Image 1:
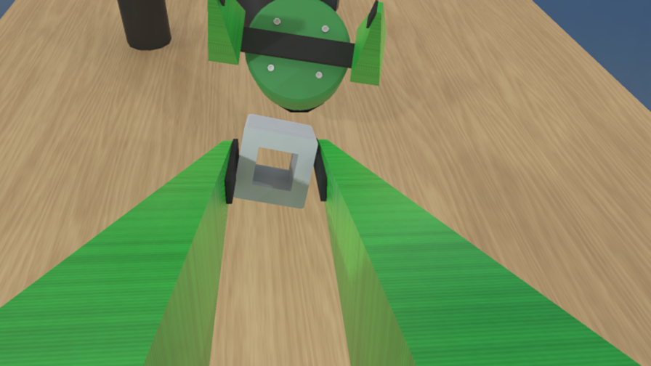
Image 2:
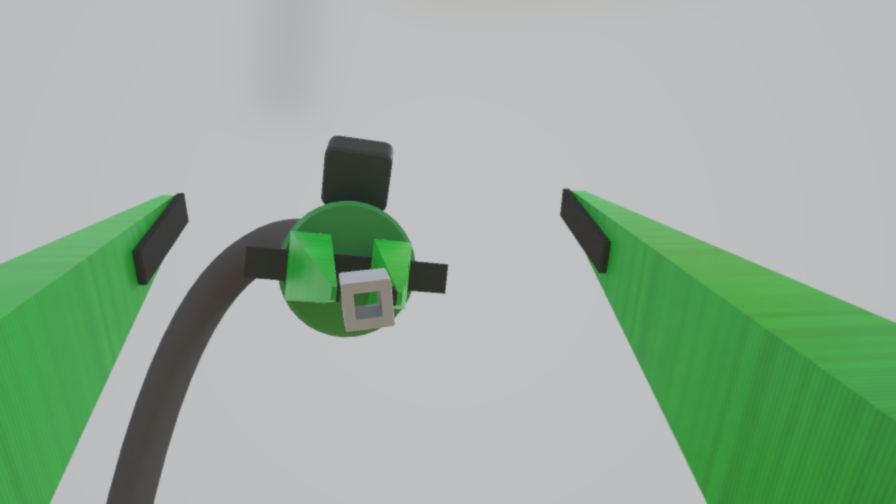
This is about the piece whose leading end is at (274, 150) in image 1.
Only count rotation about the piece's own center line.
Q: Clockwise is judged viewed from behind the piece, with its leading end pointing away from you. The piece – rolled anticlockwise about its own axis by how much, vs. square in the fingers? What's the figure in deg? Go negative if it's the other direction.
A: -12

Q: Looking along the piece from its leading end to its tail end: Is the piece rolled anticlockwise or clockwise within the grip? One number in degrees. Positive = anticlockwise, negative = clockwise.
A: 12

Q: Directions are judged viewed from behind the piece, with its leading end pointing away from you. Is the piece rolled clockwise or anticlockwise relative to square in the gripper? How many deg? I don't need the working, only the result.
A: Clockwise, 12°
